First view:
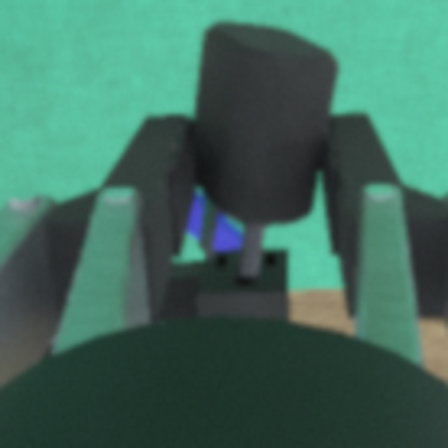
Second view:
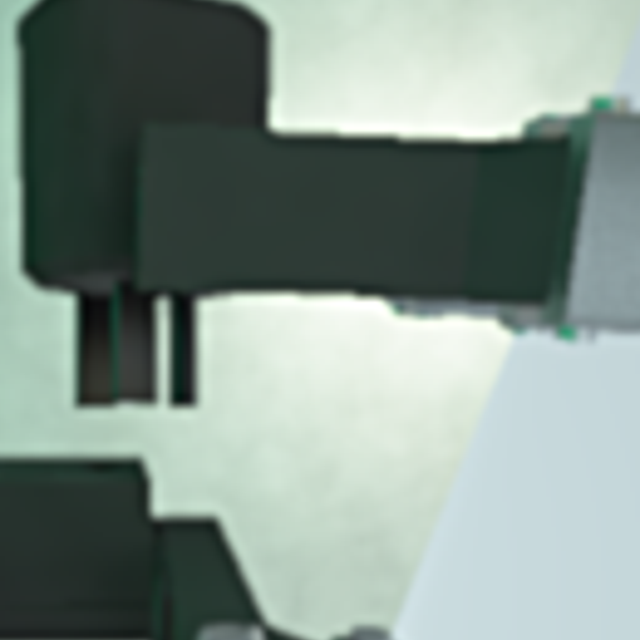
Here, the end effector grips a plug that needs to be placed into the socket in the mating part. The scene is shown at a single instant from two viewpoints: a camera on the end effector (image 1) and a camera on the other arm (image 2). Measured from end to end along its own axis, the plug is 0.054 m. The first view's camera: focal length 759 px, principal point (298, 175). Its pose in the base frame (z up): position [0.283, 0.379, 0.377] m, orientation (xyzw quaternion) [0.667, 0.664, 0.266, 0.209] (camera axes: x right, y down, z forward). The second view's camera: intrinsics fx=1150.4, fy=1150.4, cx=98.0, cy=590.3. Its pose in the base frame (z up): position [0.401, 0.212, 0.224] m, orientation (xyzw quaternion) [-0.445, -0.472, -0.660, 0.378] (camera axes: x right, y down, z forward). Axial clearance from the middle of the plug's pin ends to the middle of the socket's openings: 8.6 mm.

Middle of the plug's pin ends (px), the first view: (237, 261)
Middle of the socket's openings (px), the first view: (245, 269)
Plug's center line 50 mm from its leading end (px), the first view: (268, 55)
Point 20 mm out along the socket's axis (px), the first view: (243, 197)
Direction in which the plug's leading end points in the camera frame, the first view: [-0.16, 0.93, 0.34]
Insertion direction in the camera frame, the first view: [0.00, 0.94, 0.35]
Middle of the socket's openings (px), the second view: (63, 466)
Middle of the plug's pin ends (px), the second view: (147, 407)
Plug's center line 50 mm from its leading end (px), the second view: (145, 43)
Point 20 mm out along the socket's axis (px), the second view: (61, 326)
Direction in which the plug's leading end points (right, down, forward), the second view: [0.01, 0.99, 0.11]
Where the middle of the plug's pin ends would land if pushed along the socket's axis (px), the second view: (147, 466)
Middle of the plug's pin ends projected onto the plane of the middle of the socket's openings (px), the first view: (238, 293)
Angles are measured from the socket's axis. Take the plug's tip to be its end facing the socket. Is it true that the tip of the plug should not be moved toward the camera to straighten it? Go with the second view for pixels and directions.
Yes
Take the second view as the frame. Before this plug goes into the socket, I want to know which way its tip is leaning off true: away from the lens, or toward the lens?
Toward the lens
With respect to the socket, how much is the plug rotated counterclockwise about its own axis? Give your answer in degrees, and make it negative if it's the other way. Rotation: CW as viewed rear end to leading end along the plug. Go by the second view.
25
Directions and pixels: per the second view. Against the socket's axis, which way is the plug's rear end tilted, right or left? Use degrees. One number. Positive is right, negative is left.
-1
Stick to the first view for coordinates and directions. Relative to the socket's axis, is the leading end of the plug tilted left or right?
Left
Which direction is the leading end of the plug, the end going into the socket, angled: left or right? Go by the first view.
left
